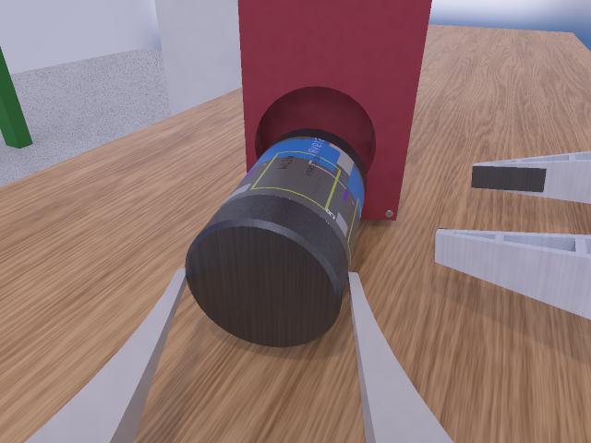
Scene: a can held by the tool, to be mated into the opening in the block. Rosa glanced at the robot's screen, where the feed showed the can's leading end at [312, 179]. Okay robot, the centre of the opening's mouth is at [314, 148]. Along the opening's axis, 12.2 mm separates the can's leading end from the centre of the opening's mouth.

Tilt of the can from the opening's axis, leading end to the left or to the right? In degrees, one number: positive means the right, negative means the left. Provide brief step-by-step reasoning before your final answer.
Leading end at [312, 179]
50 mm back along its center line: [292, 222]
If it were straight, that would be at [311, 223]
The difference has a component of 19.7 px to the left
At about 2.02 px/mm, that's 19.7 / 2.02 = 9.8 mm
Its rear end leans asin(9.8 / 50) = 11° that way, so its leading end points to the right
=> +11
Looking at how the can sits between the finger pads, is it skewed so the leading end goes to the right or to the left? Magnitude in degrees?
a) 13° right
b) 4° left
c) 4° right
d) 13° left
a
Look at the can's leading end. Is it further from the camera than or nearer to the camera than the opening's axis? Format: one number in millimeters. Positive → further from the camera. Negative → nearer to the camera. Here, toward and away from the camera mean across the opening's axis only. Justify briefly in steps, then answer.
Leading end at [312, 179], opening at [314, 148]
Gap along the axis ≈ 12.2 mm
Pushed straight in, it lands at [313, 171]
Its miss has a component of 23.2 px further from the camera
Scale that way ≈ 1.52 px/mm
Offset = 23.2 / 1.52 = 15.3 mm
=> +15.3
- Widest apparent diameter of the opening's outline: 121 px
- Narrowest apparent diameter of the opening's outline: 114 px
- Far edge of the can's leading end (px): [312, 222]
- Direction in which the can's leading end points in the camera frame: [0.24, -0.51, 0.83]
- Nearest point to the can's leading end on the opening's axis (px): [314, 155]
